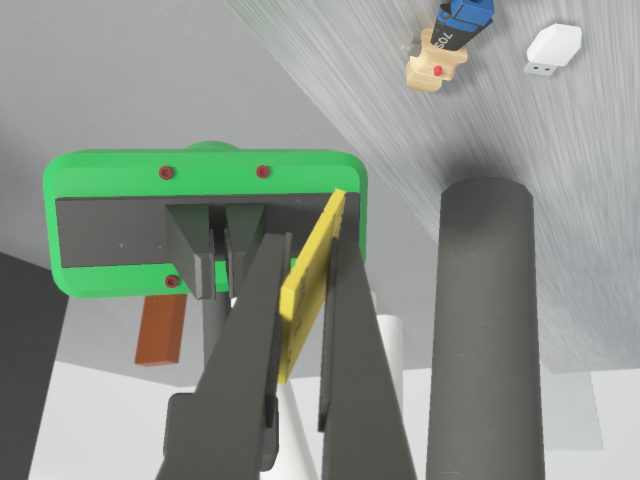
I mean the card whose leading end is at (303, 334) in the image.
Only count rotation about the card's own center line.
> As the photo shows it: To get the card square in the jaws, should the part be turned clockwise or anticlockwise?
Anticlockwise

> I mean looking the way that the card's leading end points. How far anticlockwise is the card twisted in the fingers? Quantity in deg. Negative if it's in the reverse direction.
-17.9

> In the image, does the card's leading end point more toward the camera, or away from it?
Away
